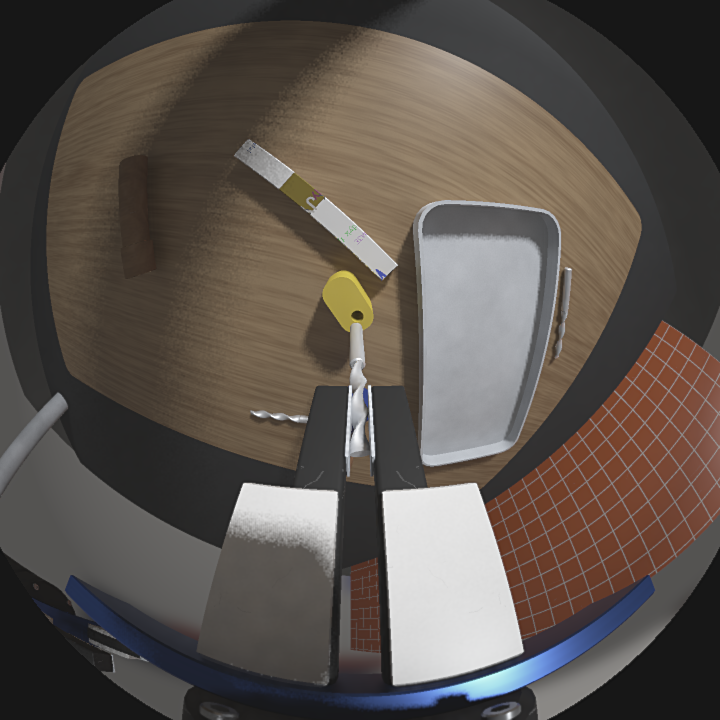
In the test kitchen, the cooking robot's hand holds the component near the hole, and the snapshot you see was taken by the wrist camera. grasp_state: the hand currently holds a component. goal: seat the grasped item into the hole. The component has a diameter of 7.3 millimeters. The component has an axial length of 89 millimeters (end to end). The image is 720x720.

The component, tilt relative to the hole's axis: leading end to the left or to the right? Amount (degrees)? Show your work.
Leading end at [356, 327]
50 mm back along its center line: [358, 378]
If it were straight, that would be at [355, 373]
The difference has a component of 2.6 px to the right
At about 2.34 px/mm, that's 2.6 / 2.34 = 1.1 mm
Its rear end leans asin(1.1 / 50) = 1° that way, so its leading end points to the left
=> 1° left
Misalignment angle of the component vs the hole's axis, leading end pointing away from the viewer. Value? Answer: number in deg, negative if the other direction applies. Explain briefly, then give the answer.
Leading end at [356, 327]
50 mm back along its center line: [358, 378]
If it were straight, that would be at [355, 373]
The difference has a component of 4.7 px away from the viewer
At about 1.95 px/mm, that's 4.7 / 1.95 = 2.4 mm
Its rear end leans asin(2.4 / 50) = 3° that way, so its leading end points toward the viewer
=> -3
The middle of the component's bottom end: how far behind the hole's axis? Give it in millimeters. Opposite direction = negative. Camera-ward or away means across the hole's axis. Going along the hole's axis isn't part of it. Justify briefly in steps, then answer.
Leading end at [356, 327], hole at [357, 316]
Gap along the axis ≈ 12.7 mm
Pushed straight in, it lands at [356, 320]
Its miss has a component of 3.8 px away from the viewer
Scale that way ≈ 1.45 px/mm
Offset = 3.8 / 1.45 = 2.6 mm
=> 2.6
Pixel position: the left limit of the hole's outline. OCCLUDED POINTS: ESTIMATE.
[351, 316]
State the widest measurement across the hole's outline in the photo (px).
13
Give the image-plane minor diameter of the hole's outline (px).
12
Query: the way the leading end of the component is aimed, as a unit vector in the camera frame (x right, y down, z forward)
[-0.03, -0.54, 0.84]
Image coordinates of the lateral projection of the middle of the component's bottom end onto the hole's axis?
[357, 323]
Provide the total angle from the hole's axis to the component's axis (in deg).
3
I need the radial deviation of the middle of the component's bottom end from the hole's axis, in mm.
2.7
